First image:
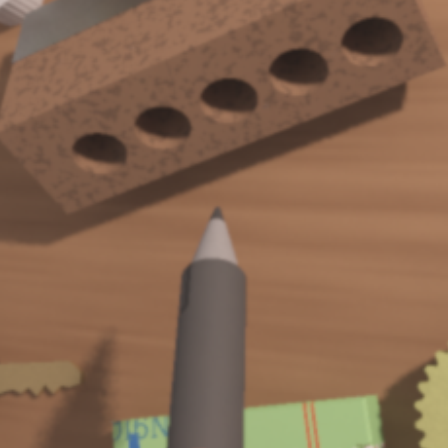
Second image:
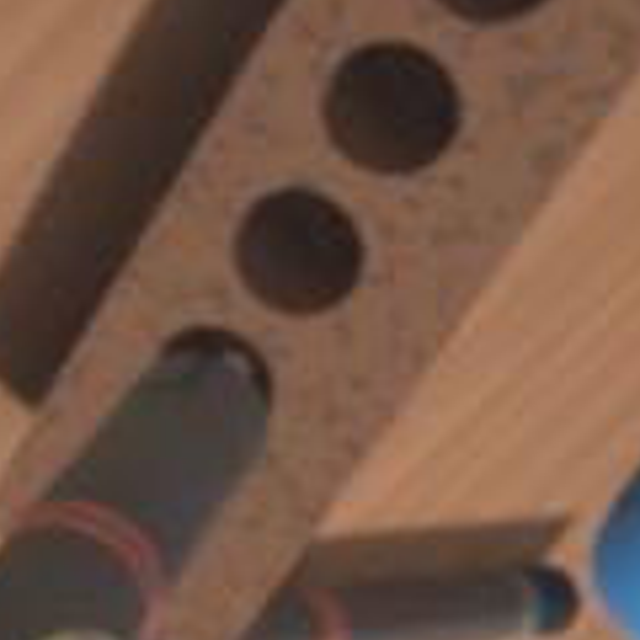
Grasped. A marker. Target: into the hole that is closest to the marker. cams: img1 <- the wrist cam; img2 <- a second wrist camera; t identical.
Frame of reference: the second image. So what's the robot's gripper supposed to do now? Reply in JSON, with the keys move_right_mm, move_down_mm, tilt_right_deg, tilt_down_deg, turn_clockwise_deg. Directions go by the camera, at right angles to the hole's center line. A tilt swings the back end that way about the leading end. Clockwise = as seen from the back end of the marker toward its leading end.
{"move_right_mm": -3.4, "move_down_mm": 0.8, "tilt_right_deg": -3, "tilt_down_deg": 2, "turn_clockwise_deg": 0}
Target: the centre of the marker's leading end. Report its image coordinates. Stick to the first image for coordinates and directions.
(217,208)
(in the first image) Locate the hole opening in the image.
(229,100)
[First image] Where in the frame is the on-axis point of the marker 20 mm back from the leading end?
(212,298)
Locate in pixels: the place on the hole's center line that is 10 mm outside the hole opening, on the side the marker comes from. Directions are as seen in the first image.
(230,131)
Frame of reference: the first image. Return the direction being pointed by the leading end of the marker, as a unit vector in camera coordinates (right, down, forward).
[0.06, -0.59, 0.80]
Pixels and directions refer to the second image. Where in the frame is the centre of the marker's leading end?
(241,360)
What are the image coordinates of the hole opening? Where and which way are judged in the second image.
(297,252)
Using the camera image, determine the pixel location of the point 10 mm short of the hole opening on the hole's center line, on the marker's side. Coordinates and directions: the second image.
(270,284)
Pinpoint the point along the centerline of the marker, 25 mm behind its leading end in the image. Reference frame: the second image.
(168,459)
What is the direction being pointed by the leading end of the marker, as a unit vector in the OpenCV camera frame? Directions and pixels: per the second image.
[0.36, -0.34, 0.87]
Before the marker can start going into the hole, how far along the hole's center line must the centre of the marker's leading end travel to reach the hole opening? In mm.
32.5 mm
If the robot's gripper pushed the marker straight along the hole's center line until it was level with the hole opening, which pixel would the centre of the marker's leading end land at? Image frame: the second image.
(333,249)
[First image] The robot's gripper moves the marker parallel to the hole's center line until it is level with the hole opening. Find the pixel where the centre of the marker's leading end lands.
(214,96)
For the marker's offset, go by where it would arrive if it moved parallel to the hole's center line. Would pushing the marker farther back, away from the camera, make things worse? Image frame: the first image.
No
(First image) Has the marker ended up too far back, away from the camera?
No
